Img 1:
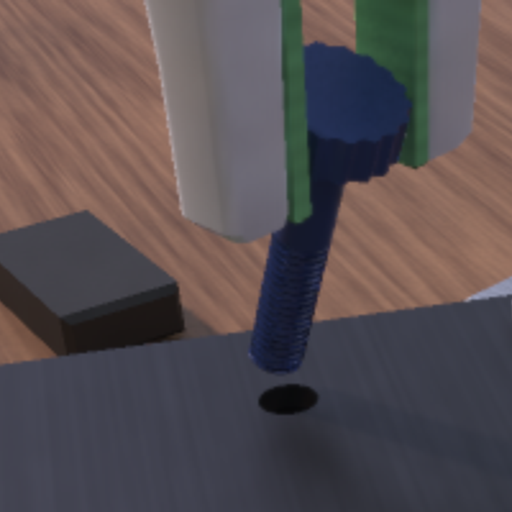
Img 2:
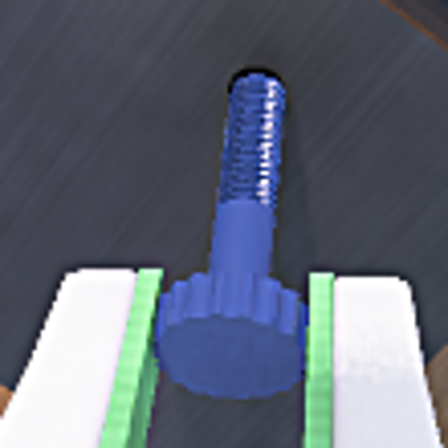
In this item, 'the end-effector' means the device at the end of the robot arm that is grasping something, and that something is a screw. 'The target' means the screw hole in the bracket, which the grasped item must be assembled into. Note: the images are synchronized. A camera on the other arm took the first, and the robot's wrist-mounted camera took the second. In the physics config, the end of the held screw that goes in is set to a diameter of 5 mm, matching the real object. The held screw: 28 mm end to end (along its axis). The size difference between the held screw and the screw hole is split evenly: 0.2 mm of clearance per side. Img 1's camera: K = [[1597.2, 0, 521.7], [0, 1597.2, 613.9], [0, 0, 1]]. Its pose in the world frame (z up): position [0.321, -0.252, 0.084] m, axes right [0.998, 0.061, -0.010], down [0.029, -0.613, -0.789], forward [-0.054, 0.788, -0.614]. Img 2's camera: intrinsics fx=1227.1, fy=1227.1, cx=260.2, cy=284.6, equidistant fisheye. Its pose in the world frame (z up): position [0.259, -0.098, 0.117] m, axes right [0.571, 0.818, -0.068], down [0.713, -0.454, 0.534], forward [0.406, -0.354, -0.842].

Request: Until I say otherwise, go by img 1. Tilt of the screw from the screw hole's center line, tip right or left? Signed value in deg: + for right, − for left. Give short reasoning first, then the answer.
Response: Tip at [275, 356]
20 mm back along its center line: [315, 176]
If it were straight, that would be at [249, 136]
The difference has a component of 59.8 px right
At about 12.6 px/mm, that's 59.8 / 12.6 = 4.7 mm
Its tail end leans asin(4.7 / 20) = 14° that way, so its tip points left
Final answer: -14
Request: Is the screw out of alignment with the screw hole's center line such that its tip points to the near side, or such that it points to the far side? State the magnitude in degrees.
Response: 17 degrees to the far side
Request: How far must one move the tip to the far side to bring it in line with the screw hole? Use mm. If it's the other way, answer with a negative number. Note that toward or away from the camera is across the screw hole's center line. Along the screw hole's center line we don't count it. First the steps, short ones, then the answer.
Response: Img 1: tip at [275, 356], screw hole at [288, 399]
Img 2: tip at [258, 93], screw hole at [256, 92]
Let g be the gap along the axis, d the offset away from img 1's camera, and s the offset to the right in img 1
s ≈ -0.7 mm
In img 1 it looks 3.9 mm out along the axis: 0.87 g + 0.5 d = 3.9
In img 2 it looks 0.0 mm out along the axis: 0.4 g - 0.78 d + 0.49 s = 0.0
Solving: g = 3.7 mm, d = 1.4 mm
Final answer: -1.4
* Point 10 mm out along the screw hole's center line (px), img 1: [276, 297]
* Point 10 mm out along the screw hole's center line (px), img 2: [247, 139]
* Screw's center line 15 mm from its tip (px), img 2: [244, 224]
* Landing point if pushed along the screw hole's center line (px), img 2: [261, 77]
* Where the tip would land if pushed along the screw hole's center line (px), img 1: [279, 391]
